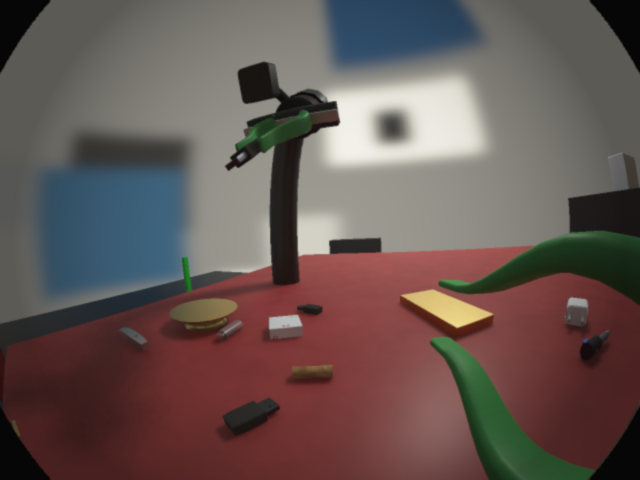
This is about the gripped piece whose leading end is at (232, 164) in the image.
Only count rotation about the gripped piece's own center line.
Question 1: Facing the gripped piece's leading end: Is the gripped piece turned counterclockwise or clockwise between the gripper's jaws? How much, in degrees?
19.0° counterclockwise
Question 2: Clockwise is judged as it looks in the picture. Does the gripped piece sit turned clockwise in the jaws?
No
